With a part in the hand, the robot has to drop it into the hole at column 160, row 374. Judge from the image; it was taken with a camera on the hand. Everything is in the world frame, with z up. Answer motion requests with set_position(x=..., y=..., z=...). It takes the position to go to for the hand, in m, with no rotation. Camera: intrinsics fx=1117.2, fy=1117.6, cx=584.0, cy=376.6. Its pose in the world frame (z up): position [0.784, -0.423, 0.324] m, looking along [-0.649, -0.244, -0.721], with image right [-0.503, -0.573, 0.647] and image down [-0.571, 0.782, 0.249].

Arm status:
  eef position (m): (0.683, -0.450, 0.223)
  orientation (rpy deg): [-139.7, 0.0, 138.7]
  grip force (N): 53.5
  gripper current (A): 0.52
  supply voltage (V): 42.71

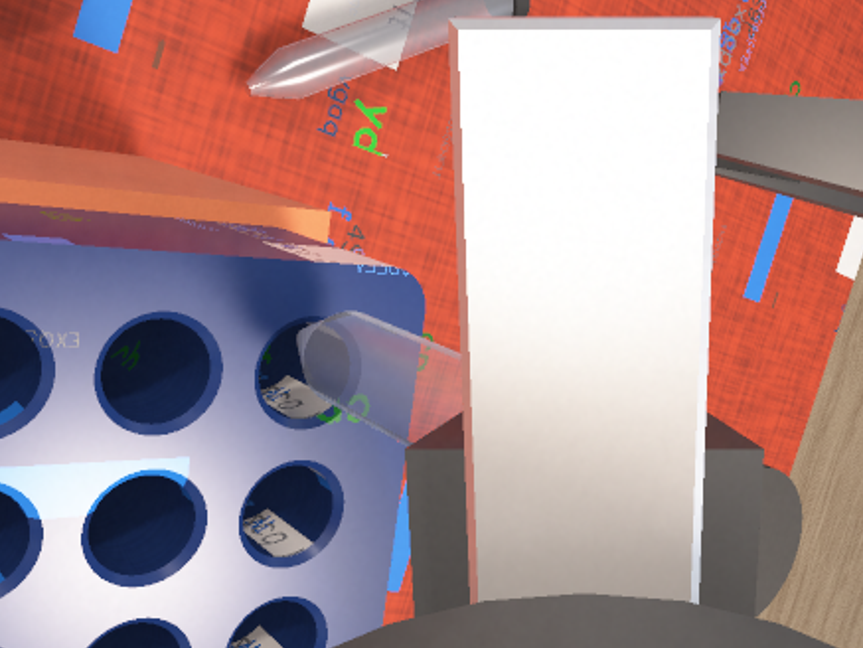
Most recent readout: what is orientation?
[-139.7, 0.0, 138.7]

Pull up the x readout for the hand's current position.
0.683
